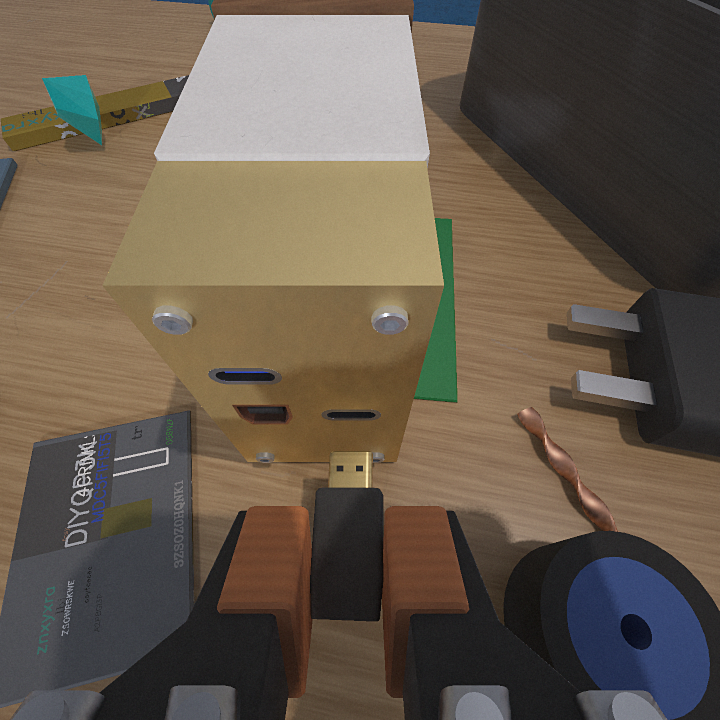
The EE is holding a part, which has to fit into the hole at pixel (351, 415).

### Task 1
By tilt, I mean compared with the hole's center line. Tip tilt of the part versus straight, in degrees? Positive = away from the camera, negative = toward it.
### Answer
-3°

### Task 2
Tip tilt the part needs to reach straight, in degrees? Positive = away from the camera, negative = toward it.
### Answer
+3°

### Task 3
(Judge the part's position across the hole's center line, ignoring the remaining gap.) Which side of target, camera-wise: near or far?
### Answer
Far.
